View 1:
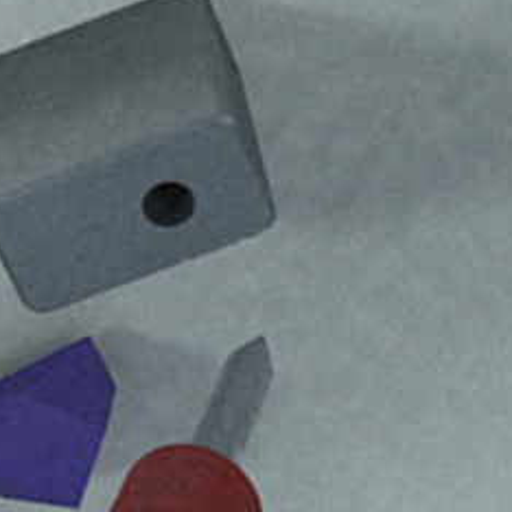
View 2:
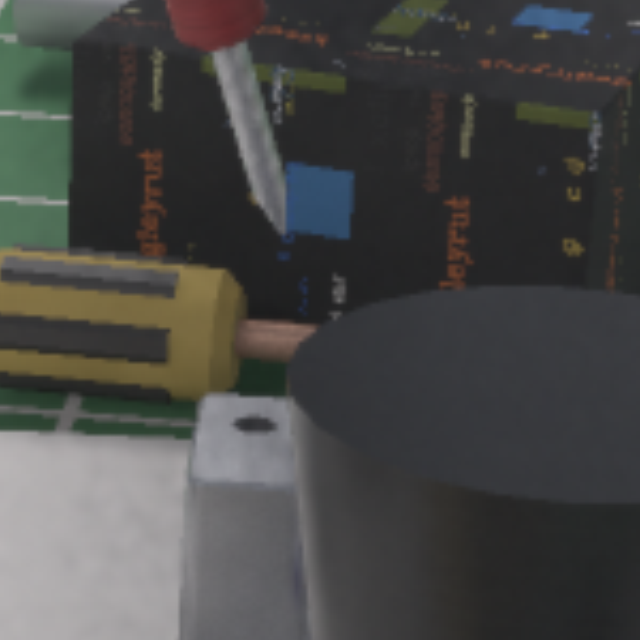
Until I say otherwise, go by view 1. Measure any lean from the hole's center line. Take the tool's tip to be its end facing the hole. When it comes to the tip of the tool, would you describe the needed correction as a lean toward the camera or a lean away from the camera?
Toward
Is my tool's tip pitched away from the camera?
Yes.
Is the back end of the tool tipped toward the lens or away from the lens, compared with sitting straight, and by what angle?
Toward the lens, 14°
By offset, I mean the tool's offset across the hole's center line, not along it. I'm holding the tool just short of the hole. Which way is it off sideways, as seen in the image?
Right.
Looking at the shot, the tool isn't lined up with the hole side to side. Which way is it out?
Right
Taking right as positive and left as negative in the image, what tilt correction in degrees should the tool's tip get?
-16°
